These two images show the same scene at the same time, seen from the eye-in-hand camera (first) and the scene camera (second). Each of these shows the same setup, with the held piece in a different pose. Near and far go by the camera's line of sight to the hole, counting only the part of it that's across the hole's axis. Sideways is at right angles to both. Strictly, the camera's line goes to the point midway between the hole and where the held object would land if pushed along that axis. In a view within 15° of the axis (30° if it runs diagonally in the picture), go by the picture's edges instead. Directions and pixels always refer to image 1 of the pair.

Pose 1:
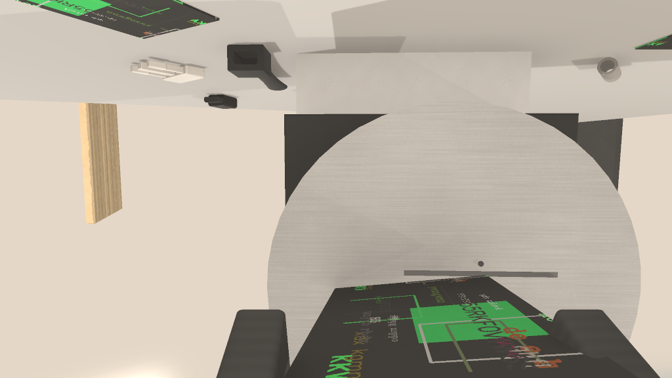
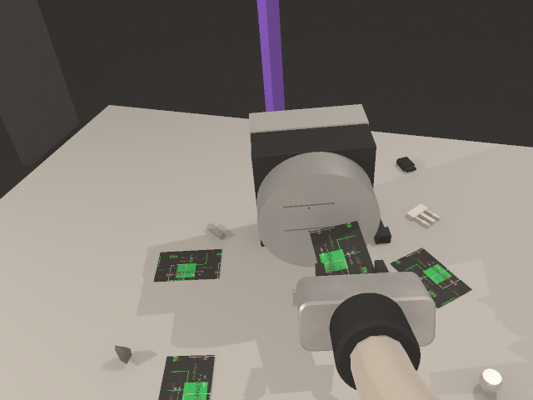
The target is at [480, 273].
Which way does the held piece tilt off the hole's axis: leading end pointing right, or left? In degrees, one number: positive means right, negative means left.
+5
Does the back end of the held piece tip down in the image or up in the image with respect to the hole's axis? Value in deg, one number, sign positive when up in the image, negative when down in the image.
+8
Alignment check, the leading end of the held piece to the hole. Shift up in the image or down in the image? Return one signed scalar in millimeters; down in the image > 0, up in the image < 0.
-2.9
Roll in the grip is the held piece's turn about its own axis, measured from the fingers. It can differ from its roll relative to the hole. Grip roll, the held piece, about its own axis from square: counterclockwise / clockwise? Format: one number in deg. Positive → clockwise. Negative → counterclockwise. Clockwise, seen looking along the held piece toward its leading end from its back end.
-7
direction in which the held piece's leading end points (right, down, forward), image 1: [0.13, 0.04, 0.99]
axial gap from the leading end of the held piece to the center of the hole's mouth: 2.4 mm

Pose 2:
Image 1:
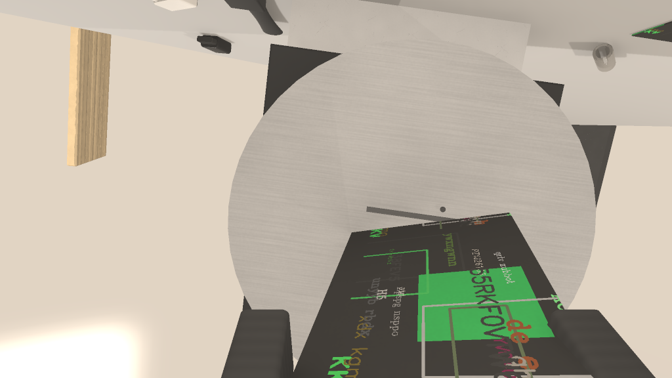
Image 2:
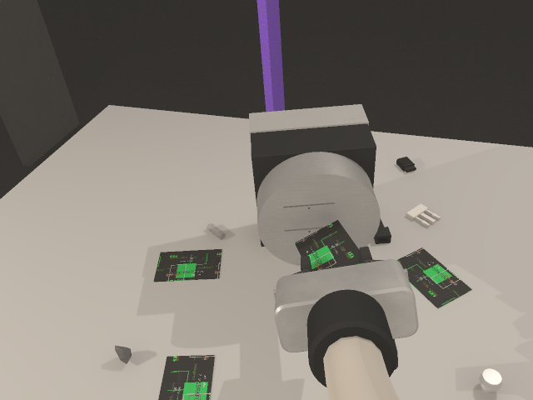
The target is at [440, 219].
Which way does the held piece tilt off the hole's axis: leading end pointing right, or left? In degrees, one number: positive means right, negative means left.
+12
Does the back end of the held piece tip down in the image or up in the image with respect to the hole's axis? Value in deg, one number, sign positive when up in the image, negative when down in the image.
-11
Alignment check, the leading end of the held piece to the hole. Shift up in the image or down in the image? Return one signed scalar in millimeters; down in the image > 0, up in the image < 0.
-0.1
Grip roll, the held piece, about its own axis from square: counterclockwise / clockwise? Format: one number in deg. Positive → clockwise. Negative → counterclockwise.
-14
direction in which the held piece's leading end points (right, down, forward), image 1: [0.22, -0.33, 0.92]
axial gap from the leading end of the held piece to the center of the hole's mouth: 6.6 mm

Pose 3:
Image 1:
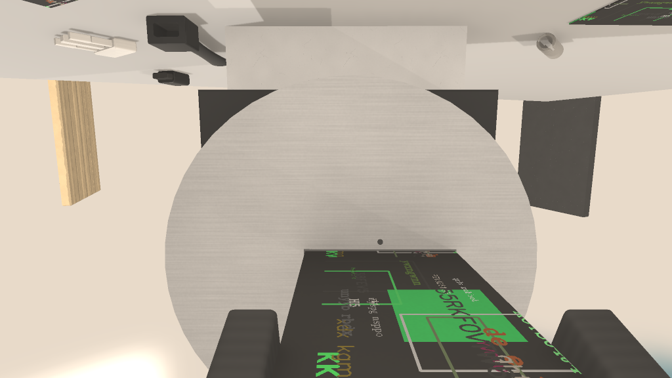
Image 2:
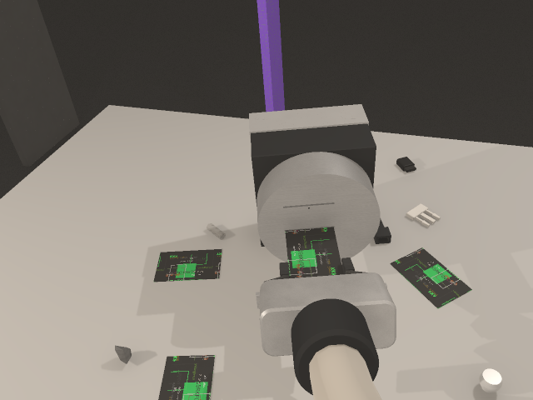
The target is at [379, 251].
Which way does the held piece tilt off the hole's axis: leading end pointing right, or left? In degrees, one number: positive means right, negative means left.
0
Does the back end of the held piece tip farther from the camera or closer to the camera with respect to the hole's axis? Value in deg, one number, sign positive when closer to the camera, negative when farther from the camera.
0
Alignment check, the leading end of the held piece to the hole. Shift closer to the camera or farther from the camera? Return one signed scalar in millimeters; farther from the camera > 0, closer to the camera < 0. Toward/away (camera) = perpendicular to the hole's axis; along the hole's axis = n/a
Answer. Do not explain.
+0.1
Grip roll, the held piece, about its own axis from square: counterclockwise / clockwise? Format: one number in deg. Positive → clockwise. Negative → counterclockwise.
0
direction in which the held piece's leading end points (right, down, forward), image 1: [0.00, -0.15, 0.99]
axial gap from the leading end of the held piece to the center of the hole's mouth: 0.3 mm

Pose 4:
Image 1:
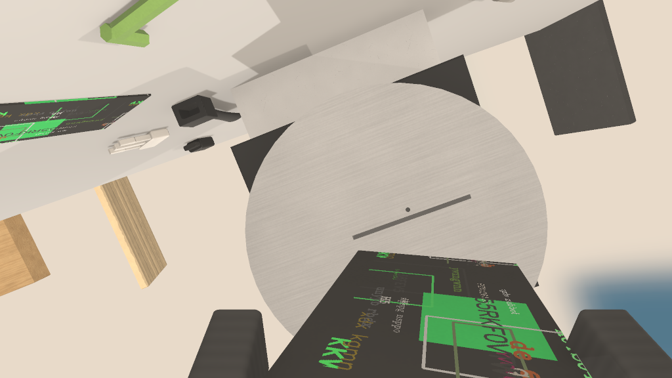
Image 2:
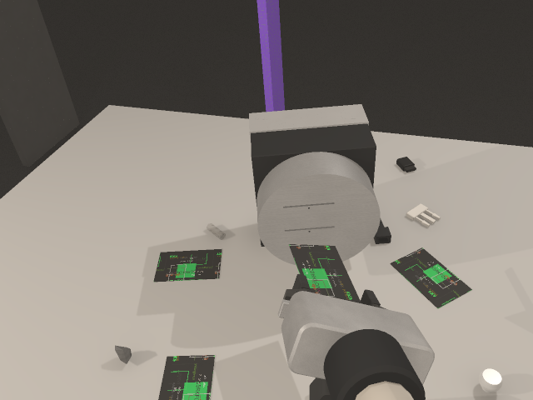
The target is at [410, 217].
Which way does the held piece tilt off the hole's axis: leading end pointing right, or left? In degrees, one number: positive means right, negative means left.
+12
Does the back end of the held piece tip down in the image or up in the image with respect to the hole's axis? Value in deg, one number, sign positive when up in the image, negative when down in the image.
+1
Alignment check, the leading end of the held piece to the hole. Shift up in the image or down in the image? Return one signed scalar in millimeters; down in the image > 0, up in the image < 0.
-6.9
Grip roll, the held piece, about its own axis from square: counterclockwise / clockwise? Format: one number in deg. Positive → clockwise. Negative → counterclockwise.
0
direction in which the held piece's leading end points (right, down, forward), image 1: [0.27, -0.12, 0.96]
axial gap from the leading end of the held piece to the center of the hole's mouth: 33.9 mm
